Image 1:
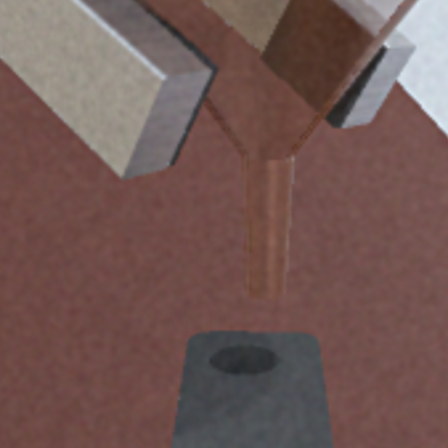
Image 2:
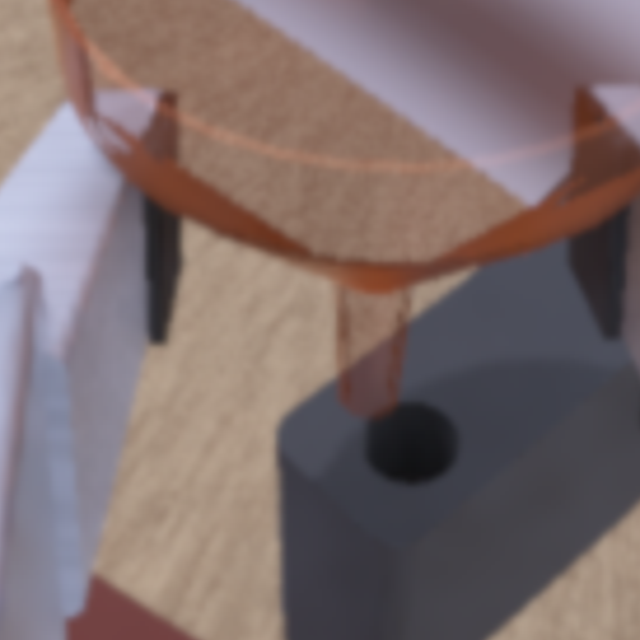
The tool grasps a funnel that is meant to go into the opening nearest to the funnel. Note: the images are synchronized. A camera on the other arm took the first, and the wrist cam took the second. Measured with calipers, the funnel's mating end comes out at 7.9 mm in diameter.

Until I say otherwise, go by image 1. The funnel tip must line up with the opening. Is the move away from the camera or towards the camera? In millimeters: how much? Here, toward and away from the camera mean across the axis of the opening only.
towards, 3.9 mm
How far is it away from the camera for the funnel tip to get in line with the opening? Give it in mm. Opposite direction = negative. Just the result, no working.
-3.9
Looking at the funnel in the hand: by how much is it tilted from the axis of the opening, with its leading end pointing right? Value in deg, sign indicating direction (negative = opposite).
0
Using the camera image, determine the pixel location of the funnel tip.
[265, 292]
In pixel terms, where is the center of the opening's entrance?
[244, 359]
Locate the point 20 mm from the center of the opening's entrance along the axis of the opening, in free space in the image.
[245, 239]
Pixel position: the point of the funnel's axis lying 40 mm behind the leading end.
[269, 38]
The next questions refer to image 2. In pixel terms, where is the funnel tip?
[368, 394]
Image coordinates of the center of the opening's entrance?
[410, 442]
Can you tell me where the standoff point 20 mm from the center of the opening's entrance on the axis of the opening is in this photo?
[421, 337]
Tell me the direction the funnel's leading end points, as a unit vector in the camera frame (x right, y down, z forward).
[0.03, 0.66, 0.75]
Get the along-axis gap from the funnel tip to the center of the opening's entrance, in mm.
10.0 mm
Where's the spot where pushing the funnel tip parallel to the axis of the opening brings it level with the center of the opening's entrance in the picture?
[365, 444]
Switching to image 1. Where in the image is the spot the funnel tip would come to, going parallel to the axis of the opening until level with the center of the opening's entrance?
[264, 349]
